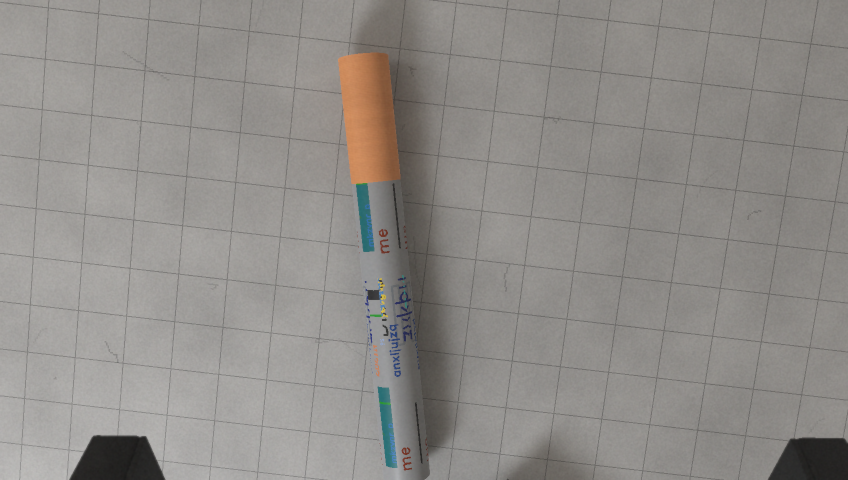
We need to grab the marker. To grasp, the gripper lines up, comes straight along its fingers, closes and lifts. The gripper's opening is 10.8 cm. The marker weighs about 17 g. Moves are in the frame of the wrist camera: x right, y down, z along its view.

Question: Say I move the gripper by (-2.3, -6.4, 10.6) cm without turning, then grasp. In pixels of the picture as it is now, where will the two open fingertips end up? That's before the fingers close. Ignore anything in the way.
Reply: (205, 157) and (543, 157)

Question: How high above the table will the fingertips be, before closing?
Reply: 1.3 cm

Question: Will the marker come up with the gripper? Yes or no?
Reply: Yes
